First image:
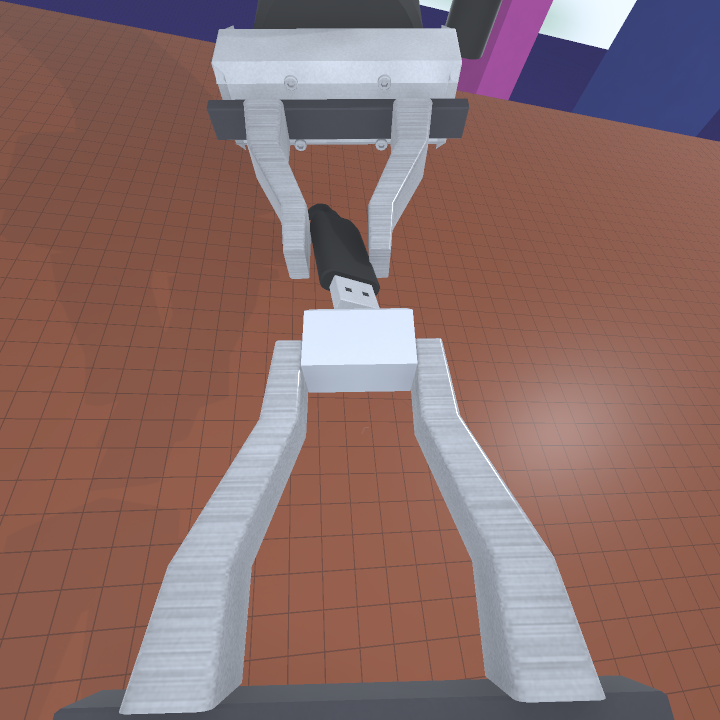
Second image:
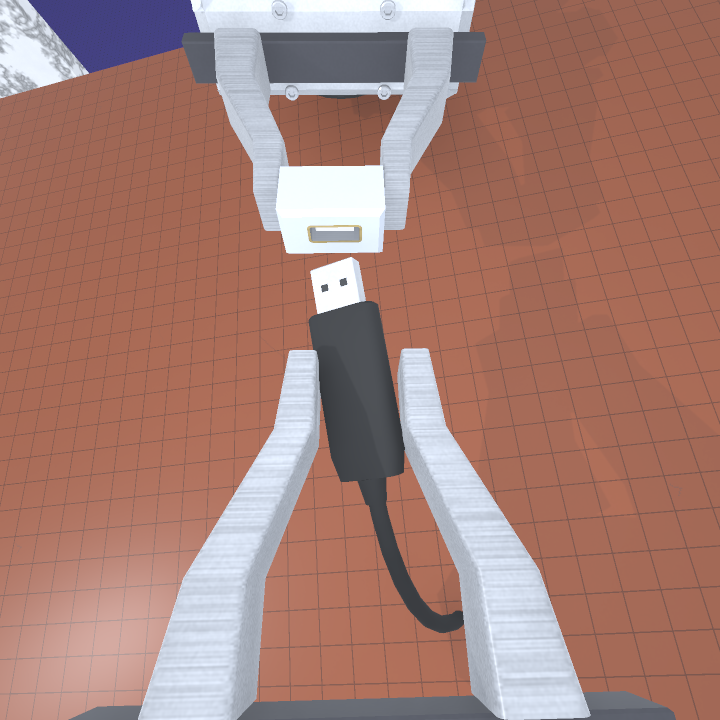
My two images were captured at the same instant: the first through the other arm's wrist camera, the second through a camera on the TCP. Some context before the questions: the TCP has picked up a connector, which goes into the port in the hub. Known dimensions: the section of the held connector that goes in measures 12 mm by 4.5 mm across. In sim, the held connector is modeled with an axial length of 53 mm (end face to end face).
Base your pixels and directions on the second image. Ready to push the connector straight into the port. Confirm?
No. Swing the connector's rear end 10.5° to the left and 18.0° toward the viewer, pivoting on its tip. Roll it 25.3° clockwise, as seen from its rear end. Shift the connector 4 mm toward the viewer. Then slide it straight in.
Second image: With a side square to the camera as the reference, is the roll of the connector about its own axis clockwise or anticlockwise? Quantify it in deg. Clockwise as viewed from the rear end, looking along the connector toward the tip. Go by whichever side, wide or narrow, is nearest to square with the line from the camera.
anticlockwise, 23.8°
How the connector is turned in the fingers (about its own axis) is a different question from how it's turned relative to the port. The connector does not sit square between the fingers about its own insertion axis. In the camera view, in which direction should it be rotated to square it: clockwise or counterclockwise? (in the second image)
Clockwise
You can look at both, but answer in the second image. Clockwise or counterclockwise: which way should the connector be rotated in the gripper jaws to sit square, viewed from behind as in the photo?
Clockwise
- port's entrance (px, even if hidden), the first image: (356, 321)
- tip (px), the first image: (357, 310)
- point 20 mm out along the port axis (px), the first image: (355, 261)
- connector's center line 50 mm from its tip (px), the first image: (334, 227)
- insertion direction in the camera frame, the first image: [0.02, 0.88, -0.47]
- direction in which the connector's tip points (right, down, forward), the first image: [0.18, 0.68, -0.71]
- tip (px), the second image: (334, 265)
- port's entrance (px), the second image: (335, 234)
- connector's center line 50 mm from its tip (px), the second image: (369, 463)
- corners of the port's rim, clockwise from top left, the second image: (309, 227), (359, 226), (359, 240), (311, 241)
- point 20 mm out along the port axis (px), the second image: (334, 300)
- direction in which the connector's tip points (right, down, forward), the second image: [-0.18, -0.98, 0.13]
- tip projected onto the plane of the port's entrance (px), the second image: (334, 246)
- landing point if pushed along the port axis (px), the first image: (357, 330)
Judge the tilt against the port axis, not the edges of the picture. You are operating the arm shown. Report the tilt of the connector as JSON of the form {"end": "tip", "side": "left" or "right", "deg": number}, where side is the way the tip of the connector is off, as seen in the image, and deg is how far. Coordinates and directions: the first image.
{"end": "tip", "side": "right", "deg": 9.1}
